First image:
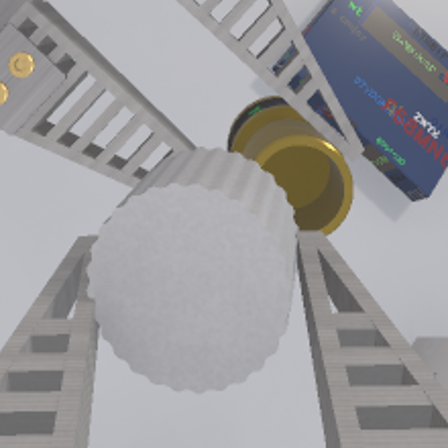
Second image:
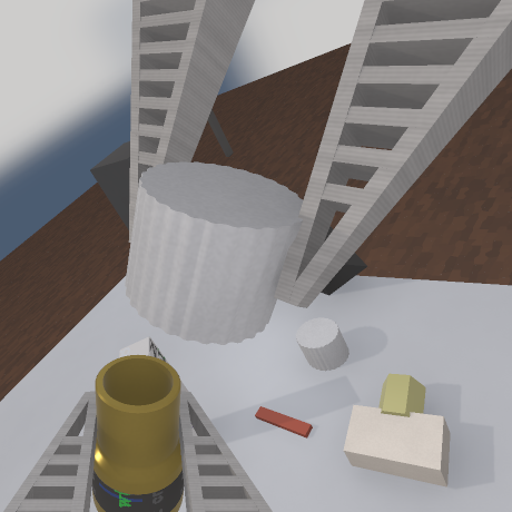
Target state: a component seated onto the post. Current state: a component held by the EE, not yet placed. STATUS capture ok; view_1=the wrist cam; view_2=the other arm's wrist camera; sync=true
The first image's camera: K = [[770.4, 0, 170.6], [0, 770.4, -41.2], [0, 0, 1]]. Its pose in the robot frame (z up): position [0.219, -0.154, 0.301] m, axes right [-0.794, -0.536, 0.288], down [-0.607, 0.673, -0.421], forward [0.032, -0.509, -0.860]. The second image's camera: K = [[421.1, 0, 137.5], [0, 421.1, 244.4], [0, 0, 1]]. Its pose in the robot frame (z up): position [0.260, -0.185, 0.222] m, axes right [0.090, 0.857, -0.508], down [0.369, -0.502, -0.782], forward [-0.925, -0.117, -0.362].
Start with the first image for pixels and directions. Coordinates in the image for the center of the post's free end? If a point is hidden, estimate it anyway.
[300, 189]
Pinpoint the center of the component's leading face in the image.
[211, 233]
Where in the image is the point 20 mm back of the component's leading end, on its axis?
[187, 285]
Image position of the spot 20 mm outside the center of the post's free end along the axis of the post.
[316, 222]
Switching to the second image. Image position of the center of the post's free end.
[138, 380]
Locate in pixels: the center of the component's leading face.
[197, 293]
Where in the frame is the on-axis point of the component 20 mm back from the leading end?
[221, 194]
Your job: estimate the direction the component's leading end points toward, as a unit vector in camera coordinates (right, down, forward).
[-0.13, 0.87, 0.48]
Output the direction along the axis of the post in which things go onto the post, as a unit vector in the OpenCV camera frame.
[0.00, 0.93, 0.37]
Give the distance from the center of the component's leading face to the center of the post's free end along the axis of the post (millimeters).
32.0 mm
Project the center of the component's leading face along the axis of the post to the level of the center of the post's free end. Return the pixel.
[189, 426]
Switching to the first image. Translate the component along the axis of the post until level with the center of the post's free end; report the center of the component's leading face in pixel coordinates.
[207, 179]
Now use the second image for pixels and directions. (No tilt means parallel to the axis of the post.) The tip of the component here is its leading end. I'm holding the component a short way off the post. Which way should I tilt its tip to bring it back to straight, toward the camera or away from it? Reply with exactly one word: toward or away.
toward
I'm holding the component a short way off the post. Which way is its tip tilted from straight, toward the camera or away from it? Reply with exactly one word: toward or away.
away
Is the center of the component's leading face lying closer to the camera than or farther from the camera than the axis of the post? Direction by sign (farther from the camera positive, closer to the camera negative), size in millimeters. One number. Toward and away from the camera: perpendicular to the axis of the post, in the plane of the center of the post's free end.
-13.9
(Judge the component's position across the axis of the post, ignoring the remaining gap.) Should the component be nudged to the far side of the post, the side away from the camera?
Yes
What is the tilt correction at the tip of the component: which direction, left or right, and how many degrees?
Right, 8°
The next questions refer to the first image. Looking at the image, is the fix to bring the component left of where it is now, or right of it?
The fix is to bring it right.
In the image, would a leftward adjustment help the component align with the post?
No
